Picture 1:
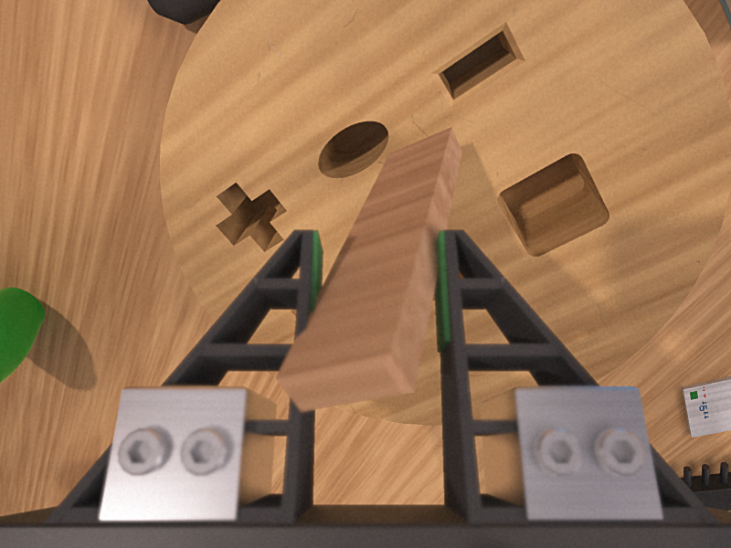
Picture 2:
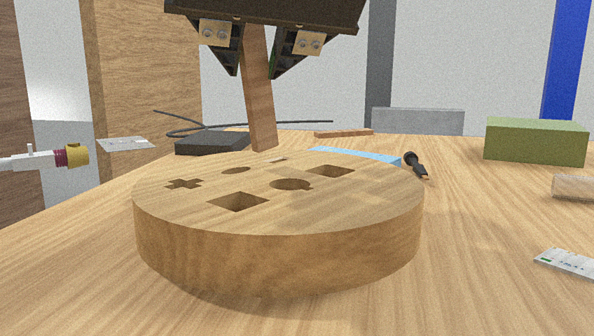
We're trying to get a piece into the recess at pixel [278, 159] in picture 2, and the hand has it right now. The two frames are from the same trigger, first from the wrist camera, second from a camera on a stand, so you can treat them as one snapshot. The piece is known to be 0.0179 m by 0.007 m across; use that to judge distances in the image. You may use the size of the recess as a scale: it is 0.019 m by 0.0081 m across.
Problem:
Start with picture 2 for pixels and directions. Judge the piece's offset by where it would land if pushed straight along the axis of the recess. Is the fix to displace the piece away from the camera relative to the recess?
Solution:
Yes
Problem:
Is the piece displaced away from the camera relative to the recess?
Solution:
No
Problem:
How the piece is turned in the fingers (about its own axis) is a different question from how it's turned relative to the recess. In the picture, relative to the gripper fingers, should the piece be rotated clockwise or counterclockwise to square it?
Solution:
It should be rotated clockwise.
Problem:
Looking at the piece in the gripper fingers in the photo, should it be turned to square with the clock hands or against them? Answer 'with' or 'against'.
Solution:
with
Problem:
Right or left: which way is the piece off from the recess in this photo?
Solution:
It's off to the left.
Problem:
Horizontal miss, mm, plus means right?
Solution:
-8.6 mm
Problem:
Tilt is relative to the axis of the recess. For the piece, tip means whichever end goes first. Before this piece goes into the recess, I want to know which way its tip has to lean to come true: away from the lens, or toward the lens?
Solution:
Toward the lens
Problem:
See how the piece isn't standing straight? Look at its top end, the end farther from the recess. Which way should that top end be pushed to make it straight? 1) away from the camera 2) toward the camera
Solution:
1
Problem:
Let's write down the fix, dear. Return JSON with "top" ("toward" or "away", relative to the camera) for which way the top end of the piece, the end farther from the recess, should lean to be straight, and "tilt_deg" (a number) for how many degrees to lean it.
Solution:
{"top": "away", "tilt_deg": 7}
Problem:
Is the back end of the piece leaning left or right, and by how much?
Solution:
Left, 6°
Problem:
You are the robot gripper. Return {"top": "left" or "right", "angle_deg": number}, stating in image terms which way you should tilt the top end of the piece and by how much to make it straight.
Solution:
{"top": "right", "angle_deg": 6}
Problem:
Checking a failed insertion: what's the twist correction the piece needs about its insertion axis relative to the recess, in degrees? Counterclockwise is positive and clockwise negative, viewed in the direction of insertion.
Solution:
7°
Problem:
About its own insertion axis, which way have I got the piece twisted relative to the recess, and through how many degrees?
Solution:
Clockwise, through 7 degrees.
